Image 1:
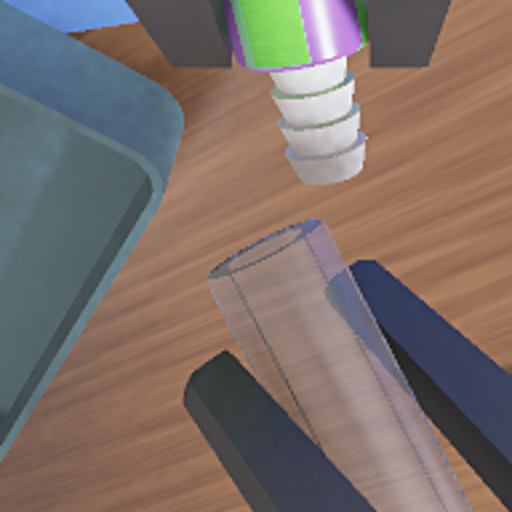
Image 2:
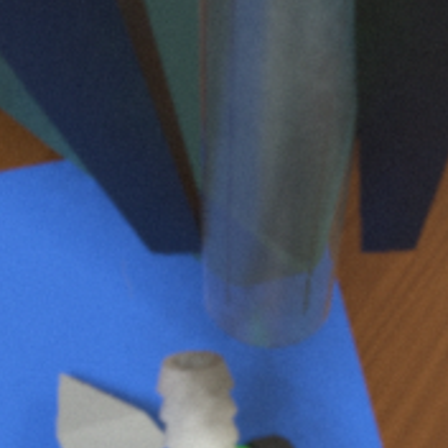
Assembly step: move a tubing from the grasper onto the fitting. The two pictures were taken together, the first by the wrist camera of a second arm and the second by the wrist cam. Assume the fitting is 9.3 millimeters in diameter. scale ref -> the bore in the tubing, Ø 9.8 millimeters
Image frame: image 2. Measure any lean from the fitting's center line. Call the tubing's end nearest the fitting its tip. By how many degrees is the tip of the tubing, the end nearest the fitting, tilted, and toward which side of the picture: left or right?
4° to the left

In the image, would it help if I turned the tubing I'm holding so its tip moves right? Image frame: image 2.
Yes

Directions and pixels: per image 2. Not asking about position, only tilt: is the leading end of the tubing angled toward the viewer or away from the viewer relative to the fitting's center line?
Away

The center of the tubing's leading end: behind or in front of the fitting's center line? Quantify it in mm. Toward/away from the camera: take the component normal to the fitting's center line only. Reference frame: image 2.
Behind, 2.8 mm

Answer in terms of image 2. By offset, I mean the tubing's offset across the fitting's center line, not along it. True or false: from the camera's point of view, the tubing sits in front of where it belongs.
False

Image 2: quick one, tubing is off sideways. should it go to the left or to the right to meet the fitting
to the left

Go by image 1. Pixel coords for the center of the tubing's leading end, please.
(264, 249)

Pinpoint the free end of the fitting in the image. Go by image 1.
(331, 171)

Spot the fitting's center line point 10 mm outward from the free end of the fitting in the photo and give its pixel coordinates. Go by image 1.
(348, 250)

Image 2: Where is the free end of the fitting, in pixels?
(193, 360)

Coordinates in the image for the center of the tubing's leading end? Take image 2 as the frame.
(267, 297)

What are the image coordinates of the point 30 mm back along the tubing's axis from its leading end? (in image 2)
(282, 84)

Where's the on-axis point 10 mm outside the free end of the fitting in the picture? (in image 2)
(184, 276)

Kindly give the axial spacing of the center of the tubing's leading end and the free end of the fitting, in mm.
6.3 mm

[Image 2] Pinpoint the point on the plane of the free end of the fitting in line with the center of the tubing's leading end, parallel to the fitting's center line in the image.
(270, 348)

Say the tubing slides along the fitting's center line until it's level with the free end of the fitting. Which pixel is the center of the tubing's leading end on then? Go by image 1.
(251, 198)

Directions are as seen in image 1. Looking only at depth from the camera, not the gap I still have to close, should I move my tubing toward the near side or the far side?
Toward the far side.
